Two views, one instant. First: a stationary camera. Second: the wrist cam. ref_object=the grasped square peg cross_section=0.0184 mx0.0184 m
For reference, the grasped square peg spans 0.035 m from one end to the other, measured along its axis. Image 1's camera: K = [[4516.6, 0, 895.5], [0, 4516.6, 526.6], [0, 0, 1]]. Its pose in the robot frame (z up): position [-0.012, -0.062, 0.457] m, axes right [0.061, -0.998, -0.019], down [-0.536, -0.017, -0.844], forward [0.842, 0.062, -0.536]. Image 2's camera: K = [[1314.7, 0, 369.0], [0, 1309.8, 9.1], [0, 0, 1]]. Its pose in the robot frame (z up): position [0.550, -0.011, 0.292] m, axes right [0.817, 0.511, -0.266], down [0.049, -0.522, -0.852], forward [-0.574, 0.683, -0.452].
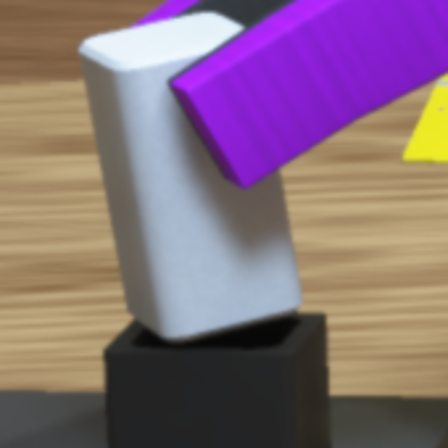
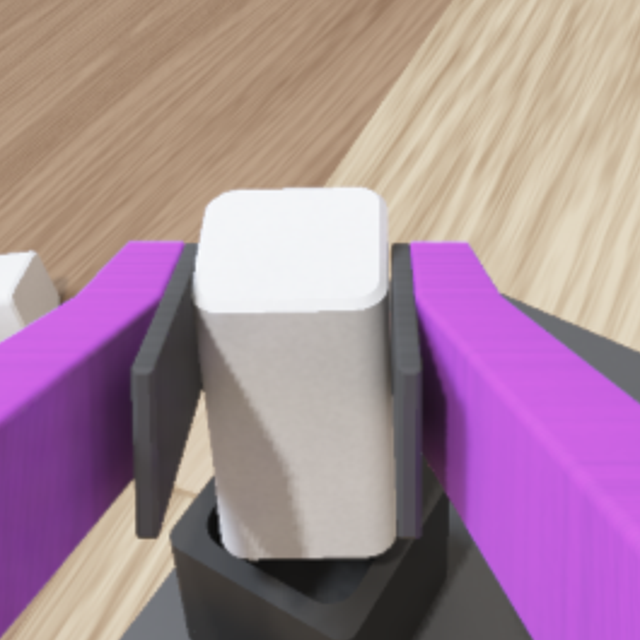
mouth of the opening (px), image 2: [312, 504]
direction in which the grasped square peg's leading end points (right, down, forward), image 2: [0.03, 0.88, 0.48]
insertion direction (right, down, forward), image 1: [0.00, 0.96, 0.27]
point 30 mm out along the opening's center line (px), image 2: [299, 328]
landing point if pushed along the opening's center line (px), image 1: [216, 331]
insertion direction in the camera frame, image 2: [0.02, 0.80, 0.60]
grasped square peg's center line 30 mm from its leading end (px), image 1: [173, 76]
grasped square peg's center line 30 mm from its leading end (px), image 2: [295, 280]
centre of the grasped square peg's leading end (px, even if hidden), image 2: [312, 491]
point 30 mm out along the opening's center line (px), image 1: [206, 90]
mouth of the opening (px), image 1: [216, 331]

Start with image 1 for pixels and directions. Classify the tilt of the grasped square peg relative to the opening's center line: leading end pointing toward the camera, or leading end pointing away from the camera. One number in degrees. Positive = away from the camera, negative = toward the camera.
+4

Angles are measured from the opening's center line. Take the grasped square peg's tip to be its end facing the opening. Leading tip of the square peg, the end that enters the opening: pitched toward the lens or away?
Away
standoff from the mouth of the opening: 2.4 mm
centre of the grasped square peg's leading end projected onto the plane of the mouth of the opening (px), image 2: [313, 504]

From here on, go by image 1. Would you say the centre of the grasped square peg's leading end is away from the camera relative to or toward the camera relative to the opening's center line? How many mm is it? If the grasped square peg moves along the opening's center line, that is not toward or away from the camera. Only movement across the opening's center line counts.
away, 0.1 mm
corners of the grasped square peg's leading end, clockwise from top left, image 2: [242, 435], [388, 432], [389, 555], [228, 558]
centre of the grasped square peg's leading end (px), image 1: [216, 312]

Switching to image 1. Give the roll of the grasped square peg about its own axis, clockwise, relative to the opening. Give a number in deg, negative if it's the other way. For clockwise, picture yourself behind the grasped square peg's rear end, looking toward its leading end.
-31

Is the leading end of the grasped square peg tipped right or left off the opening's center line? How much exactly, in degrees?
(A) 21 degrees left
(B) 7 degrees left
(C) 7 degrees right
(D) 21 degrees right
C

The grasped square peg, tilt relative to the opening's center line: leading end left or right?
right

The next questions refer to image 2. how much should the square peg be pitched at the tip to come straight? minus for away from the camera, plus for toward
-8°
